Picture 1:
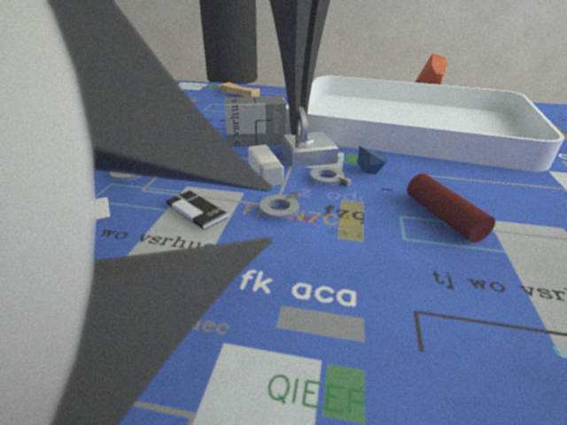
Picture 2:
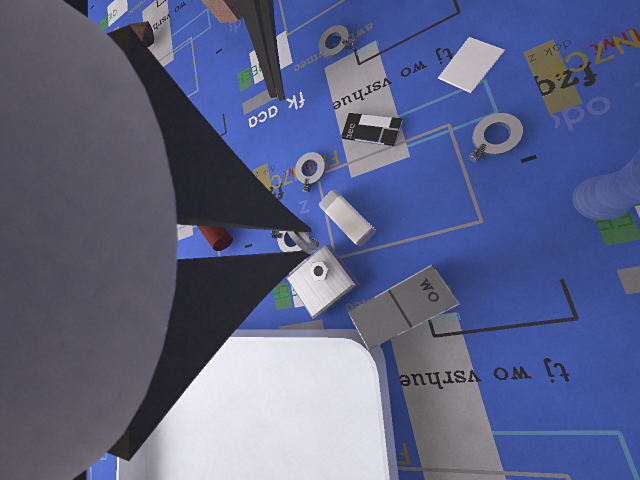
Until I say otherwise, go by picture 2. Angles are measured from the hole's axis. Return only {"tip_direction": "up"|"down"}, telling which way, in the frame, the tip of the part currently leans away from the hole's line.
{"tip_direction": "down"}
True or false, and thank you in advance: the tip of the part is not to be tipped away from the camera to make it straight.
False
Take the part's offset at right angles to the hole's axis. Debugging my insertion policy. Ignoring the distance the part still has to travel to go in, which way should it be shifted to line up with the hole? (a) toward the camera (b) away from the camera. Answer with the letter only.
a
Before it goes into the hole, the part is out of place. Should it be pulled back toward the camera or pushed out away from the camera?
Pulled back
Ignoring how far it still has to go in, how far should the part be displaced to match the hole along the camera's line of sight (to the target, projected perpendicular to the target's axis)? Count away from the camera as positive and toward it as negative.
-3.4 mm
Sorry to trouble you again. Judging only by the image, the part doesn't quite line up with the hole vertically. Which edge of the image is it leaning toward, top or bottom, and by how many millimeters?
Top, 16.4 mm
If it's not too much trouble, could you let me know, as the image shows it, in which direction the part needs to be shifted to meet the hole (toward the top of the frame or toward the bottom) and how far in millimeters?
Toward the bottom of the frame, 16.4 mm
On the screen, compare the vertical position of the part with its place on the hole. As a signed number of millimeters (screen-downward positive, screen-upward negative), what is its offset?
-16.4 mm
